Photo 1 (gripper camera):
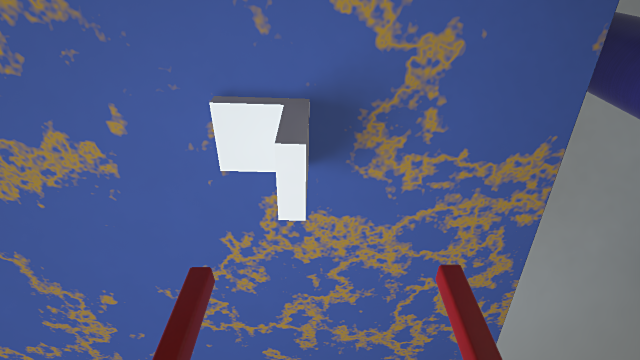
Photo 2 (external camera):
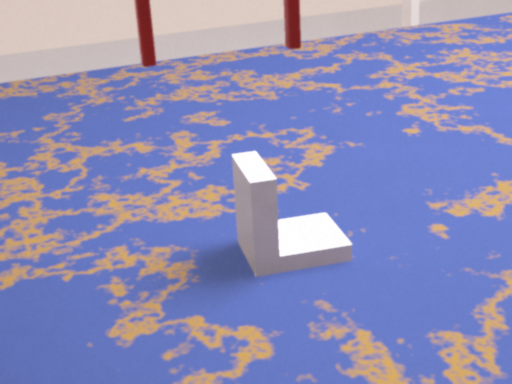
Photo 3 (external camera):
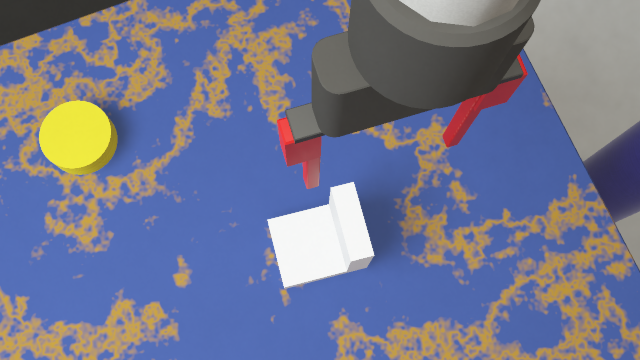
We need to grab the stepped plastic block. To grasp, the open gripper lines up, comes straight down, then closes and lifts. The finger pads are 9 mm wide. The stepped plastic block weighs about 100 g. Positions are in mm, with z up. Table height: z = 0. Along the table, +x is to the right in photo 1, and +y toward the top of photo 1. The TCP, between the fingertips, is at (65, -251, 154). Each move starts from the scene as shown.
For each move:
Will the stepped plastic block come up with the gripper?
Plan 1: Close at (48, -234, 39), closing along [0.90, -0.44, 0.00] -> No.
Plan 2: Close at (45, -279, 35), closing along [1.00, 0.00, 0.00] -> Yes.
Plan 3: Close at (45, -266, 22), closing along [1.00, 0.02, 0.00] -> Yes.
